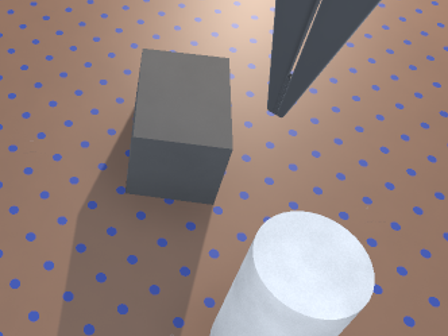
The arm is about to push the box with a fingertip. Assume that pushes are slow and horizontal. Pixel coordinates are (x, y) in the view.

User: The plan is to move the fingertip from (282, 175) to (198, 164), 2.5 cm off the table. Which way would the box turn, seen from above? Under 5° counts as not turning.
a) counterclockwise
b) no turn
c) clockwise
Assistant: c
